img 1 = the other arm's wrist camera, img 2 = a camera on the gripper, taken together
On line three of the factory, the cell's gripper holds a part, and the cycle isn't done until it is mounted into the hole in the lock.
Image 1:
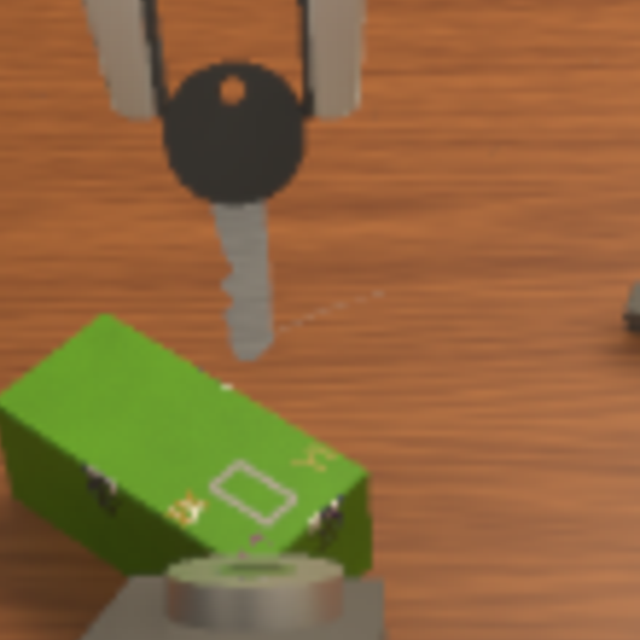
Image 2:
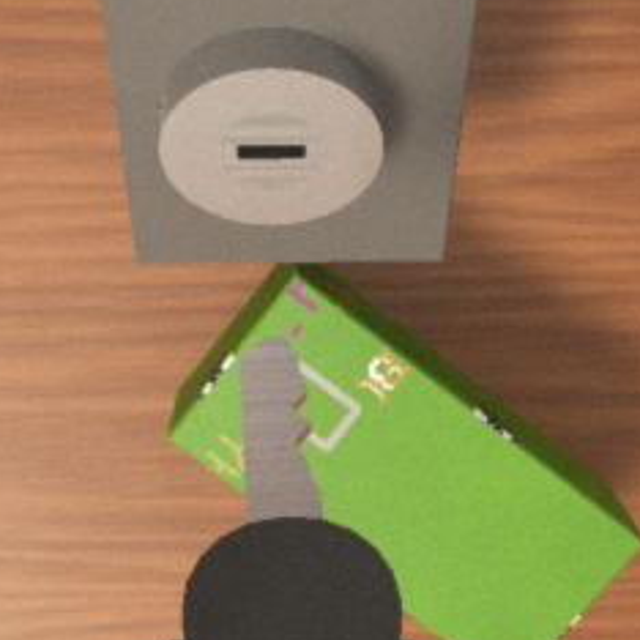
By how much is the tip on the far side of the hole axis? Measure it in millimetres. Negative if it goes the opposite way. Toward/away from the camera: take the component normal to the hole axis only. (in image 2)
-6.3
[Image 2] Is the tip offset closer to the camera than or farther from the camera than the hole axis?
Closer
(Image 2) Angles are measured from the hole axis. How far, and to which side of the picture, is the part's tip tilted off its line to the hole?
2° to the left
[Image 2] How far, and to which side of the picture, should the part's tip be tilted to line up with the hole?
2° to the right
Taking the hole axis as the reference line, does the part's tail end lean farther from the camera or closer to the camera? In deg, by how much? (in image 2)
2 degrees closer
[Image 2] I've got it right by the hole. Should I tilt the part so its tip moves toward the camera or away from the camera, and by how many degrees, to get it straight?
Tip toward the camera, 2°
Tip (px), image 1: (248, 360)
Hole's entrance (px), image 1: (255, 569)
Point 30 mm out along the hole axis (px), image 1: (252, 393)
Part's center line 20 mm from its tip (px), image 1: (241, 238)
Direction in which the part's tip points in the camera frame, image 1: [0.06, 0.99, 0.15]
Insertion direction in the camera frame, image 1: [0.01, 0.99, 0.12]
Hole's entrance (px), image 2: (271, 151)
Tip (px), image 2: (274, 341)
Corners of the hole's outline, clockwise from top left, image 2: (236, 144), (305, 143), (305, 158), (237, 159)
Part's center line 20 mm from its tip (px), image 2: (283, 483)
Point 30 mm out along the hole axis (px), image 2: (273, 331)
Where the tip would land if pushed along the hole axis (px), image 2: (271, 118)
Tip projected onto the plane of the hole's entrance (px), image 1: (250, 576)
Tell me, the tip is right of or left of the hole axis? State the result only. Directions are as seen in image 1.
Left
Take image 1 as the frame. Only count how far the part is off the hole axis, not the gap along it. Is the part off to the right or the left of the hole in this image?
The left
